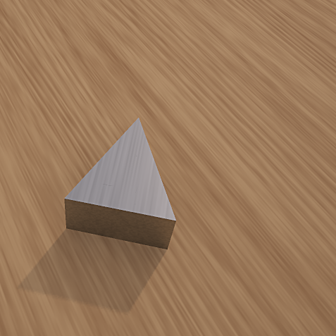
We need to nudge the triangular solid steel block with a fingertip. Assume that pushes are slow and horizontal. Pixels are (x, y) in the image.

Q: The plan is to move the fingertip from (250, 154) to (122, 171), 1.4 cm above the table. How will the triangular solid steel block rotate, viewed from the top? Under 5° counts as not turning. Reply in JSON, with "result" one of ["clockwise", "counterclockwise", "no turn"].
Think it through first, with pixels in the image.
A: In the image, it goes mostly left.
The center of mass is at (124, 191). Projected to the push's height, it's at (125, 185).
The push's line passes above the center of mass.
Pushing left, above the center of mass, turns it counterclockwise.
Answer: {"result": "counterclockwise"}
